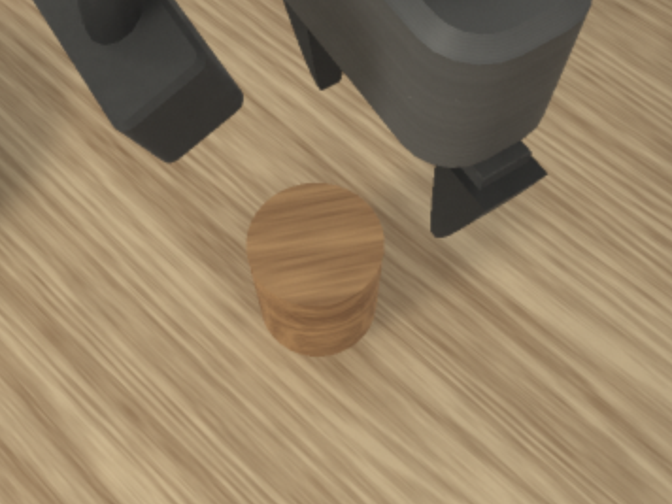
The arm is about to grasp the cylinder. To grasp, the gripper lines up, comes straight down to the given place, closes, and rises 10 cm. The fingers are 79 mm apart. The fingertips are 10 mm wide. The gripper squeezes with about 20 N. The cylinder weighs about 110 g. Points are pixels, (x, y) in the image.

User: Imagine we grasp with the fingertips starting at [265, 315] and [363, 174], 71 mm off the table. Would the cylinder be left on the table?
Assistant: Yes
